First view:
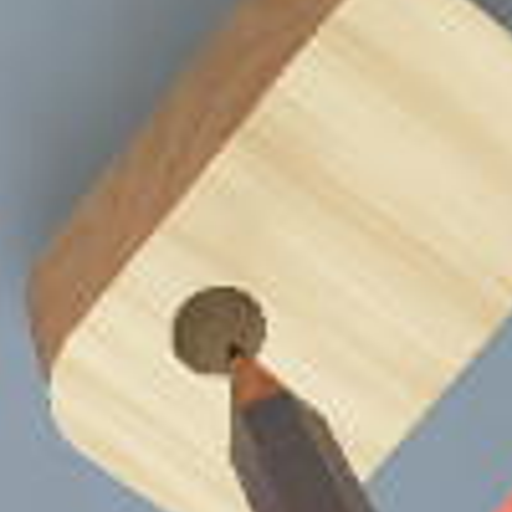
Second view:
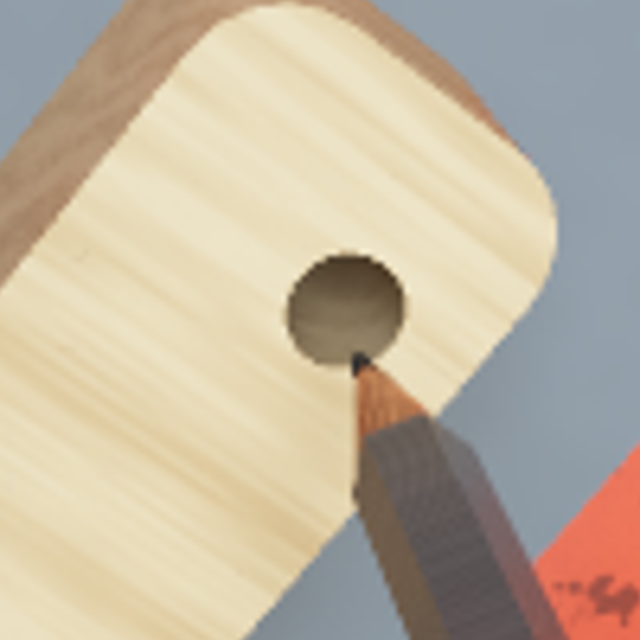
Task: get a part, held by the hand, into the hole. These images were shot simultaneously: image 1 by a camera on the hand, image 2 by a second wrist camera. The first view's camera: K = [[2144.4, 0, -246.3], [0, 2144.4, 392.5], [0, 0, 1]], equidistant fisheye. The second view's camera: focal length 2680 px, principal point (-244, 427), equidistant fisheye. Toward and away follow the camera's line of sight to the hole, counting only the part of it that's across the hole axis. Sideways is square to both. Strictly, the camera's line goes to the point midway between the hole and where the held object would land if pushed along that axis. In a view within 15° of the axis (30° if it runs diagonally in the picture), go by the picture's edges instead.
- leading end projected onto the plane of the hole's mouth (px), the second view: (343, 324)
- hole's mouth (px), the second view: (345, 311)
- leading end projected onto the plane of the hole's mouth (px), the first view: (220, 321)
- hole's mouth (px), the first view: (218, 331)

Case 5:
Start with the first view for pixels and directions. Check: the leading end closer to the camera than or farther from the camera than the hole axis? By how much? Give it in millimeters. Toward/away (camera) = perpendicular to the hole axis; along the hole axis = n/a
1.0 mm closer
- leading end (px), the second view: (359, 357)
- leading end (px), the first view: (232, 347)

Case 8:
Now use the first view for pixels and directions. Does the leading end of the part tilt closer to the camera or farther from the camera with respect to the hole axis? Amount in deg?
1° farther
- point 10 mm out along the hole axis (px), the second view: (366, 353)
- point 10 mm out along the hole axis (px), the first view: (234, 366)
